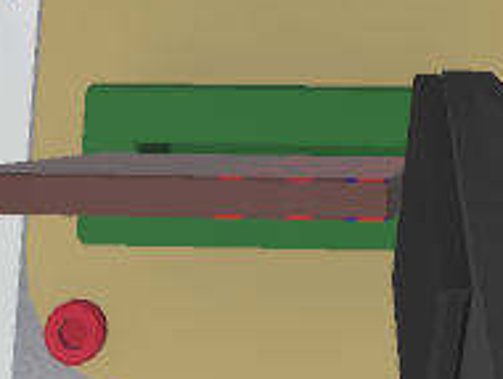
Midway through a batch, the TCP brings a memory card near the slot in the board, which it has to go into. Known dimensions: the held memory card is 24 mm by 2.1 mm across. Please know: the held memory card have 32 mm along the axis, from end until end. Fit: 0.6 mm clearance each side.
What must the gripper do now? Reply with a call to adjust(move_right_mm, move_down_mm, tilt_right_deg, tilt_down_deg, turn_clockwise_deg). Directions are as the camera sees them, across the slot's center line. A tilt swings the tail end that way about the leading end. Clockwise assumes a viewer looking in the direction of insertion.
adjust(0.1, 0.3, 0, 0, 0)
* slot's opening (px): (285, 166)
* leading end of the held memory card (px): (259, 169)
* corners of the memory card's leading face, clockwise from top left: (101, 152), (420, 157), (420, 187), (99, 181)
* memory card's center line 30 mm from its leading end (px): (168, 193)
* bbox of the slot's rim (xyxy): [135, 143, 436, 189]
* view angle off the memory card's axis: 9°
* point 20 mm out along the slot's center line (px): (246, 178)
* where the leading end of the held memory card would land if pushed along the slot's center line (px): (284, 162)
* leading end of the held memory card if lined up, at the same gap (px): (260, 173)
